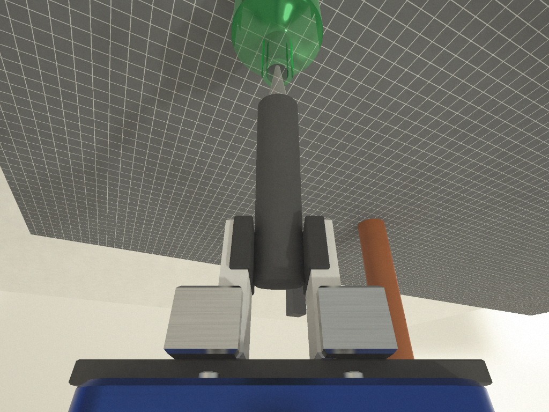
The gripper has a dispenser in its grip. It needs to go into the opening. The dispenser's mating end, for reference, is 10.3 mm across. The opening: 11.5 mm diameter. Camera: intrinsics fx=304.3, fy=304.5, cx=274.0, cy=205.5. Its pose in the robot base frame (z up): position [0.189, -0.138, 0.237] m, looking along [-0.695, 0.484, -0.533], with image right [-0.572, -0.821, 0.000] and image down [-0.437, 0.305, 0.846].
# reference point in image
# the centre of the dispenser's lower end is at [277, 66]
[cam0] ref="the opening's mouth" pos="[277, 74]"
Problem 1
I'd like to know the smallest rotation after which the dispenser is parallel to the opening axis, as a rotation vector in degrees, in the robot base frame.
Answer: [5, 7, 0]
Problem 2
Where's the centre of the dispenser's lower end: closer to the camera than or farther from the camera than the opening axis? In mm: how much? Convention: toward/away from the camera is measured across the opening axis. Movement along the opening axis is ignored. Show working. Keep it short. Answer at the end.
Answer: Tip at [277, 66], opening at [277, 74]
Gap along the axis ≈ 5.1 mm
Pushed straight in, it lands at [277, 60]
Its miss has a component of 13.5 px closer to the camera
Scale that way ≈ 1.83 px/mm
Offset = 13.5 / 1.83 = 7.4 mm
Final answer: Closer, 7.4 mm
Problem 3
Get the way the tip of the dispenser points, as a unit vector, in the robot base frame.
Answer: [0.13, -0.09, -0.99]
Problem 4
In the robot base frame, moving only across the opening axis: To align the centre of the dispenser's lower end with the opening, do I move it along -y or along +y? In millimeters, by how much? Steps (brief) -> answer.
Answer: Move right ≈ -0.1 mm, along [-0.56, -0.83, 0.00]
Move farther from the camera ≈ 7.4 mm, along [-0.83, 0.56, 0.00]
y: -0.1 × -0.83 + 7.4 × 0.56 = 4.2 mm
Final answer: +y, 4.2 mm
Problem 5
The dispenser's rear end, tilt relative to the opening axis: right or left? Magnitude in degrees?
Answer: 0°
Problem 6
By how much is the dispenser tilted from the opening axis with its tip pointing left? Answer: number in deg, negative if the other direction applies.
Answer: 0
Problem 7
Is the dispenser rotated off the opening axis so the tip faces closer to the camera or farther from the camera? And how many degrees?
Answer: Closer, 9°
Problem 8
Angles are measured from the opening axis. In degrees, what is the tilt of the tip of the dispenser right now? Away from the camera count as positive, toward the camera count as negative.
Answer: -9°
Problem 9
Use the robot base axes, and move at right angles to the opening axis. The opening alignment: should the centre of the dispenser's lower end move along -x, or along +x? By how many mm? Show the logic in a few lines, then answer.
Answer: Move right ≈ -0.1 mm, along [-0.56, -0.83, 0.00]
Move farther from the camera ≈ 7.4 mm, along [-0.83, 0.56, 0.00]
x: -0.1 × -0.56 + 7.4 × -0.83 = -6.1 mm
Final answer: -x, 6.1 mm
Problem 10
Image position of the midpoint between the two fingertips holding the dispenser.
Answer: [278, 233]
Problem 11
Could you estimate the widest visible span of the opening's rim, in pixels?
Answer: 22 px
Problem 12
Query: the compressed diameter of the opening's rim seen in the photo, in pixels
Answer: 20 px
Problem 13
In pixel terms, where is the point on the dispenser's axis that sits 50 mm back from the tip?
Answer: [278, 155]
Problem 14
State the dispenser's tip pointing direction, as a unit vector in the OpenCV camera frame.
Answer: [0.00, -0.92, 0.39]
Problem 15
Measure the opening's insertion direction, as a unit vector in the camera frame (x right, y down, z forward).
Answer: [0.00, -0.85, 0.53]
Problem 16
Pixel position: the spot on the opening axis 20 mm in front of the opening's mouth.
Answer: [277, 99]
